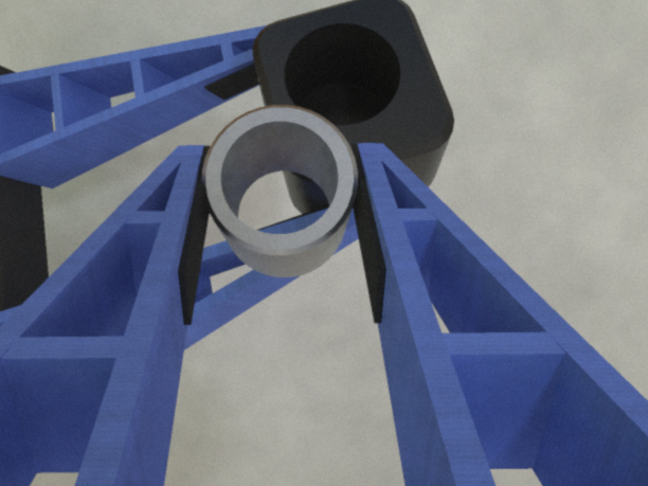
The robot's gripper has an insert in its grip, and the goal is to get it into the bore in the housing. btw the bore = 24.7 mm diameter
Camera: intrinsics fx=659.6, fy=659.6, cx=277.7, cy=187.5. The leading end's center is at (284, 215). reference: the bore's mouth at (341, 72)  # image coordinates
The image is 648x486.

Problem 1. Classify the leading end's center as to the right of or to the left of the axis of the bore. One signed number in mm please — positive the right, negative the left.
-14
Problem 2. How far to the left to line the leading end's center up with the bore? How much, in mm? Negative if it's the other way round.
-14
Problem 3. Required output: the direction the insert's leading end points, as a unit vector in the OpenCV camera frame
[0.04, 0.25, 0.97]
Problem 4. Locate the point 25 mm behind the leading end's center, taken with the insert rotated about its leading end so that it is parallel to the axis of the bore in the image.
(272, 169)
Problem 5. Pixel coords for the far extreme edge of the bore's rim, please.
(336, 23)
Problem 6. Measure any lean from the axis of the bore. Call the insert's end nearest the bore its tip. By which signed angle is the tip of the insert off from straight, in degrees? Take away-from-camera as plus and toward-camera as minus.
+5.3°
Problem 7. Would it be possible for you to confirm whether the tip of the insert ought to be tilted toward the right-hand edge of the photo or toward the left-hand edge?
It ought to be tilted toward the right-hand edge.
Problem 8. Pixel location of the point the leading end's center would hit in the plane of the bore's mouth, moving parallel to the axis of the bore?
(285, 217)
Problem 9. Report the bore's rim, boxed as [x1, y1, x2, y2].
[284, 23, 400, 125]
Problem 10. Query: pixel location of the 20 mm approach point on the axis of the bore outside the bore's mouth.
(342, 18)
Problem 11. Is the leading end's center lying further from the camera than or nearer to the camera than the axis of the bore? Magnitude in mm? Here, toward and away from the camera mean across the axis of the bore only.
Nearer, 31 mm
